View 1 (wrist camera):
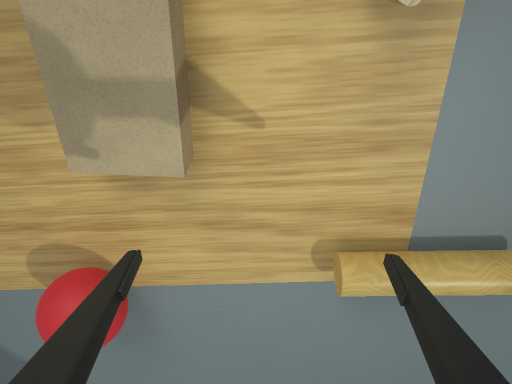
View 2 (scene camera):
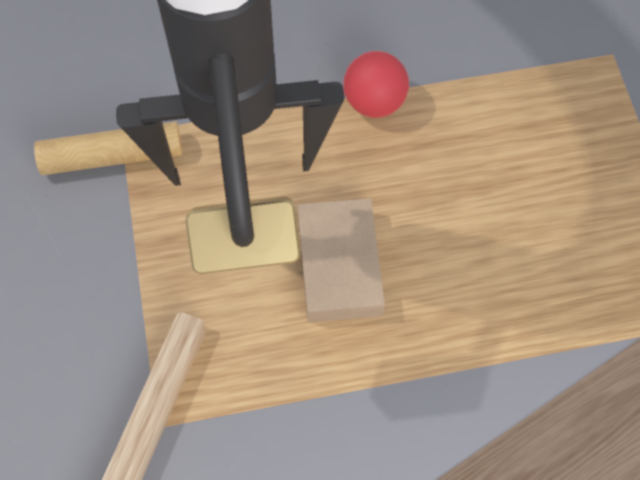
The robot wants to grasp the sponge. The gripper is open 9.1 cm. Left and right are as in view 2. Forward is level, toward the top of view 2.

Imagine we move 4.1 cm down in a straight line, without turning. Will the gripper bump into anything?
No
